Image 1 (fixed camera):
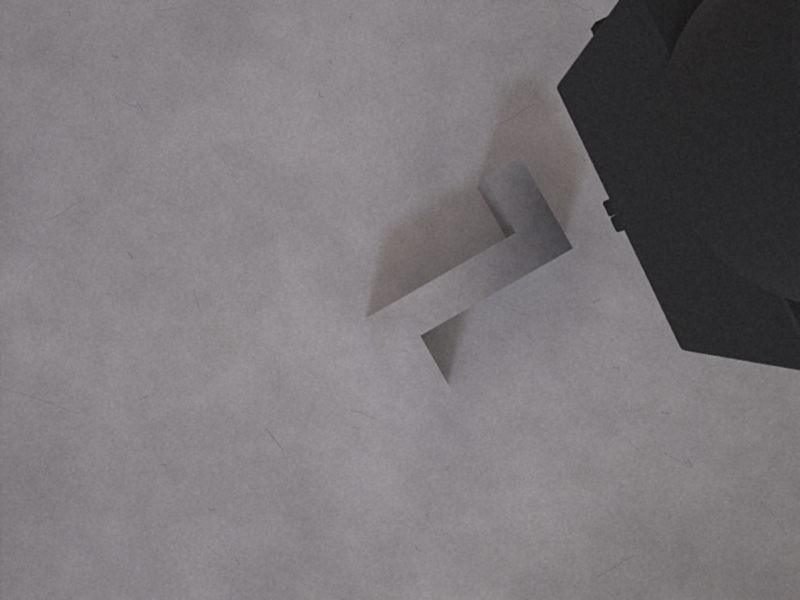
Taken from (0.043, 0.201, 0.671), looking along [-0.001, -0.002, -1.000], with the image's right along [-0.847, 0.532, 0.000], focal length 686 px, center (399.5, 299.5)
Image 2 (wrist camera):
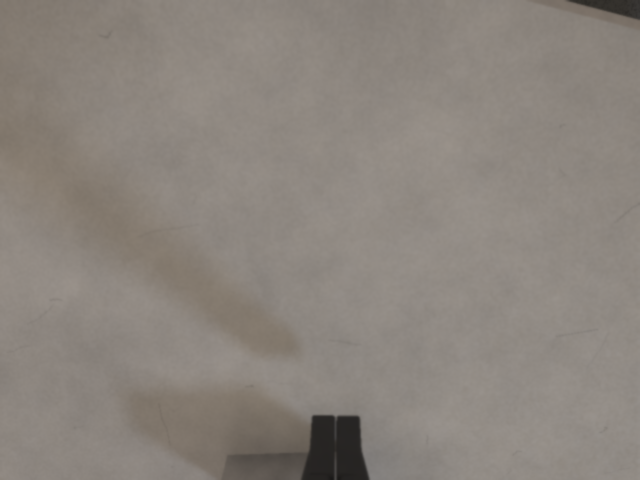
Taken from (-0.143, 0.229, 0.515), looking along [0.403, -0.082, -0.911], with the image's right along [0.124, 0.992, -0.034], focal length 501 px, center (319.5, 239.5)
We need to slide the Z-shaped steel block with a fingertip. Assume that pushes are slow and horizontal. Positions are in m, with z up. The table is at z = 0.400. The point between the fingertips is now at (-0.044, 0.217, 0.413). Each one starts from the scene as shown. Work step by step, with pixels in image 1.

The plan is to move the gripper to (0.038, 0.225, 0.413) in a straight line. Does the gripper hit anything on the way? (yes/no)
Path of the gripper's tip: (617, 213) to (445, 347)
Height above the table: 0.013 m to 0.013 m
After 0.021 m, a finger hits the Z-shaped steel block at (570, 246).
Answer: yes

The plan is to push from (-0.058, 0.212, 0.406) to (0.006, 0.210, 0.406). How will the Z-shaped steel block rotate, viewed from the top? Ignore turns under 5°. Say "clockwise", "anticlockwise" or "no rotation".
Center of mass: (465, 284)
Path: (638, 185) to (493, 268)
The line of the push goes through the center of mass.
That leaves almost no lever to turn it.
Answer: no rotation

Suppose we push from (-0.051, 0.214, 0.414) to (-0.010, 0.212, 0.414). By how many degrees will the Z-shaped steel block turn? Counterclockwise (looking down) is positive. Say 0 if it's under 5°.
Center of mass: (465, 284)
Path: (630, 195) to (536, 249)
Looking along the push, its line passes 0.001 m left of the center of mass.
That leaves almost no lever to turn it.
Answer: 0

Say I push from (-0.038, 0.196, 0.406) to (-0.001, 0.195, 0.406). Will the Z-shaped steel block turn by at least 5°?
Center of mass: (465, 284)
Path: (571, 177) to (487, 225)
Looking along the push, its line passes 0.015 m right of the center of mass.
Pushing on the right turns it counterclockwise.
Answer: Yes

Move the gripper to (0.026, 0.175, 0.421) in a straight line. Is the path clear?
Path of the gripper's tip: (617, 213) to (401, 214)
Height above the table: 0.013 m to 0.021 m
After 0.022 m, a finger hits the Z-shaped steel block at (562, 229).
Answer: No

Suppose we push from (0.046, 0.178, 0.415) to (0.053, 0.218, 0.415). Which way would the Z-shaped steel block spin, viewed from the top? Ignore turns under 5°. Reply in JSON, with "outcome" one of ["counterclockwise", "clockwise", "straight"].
Center of mass: (465, 284)
Path: (361, 252) to (400, 353)
Looking along the push, its line passes 0.032 m right of the center of mass.
Pushing on the right turns it counterclockwise.
Answer: {"outcome": "counterclockwise"}

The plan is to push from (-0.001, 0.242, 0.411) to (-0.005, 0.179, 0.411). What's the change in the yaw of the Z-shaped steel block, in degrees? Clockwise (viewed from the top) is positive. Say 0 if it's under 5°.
Center of mass: (465, 284)
Path: (557, 330) to (476, 185)
Looking along the push, its line passes 0.022 m right of the center of mass.
Pushing on the right turns it counterclockwise.
Answer: -45
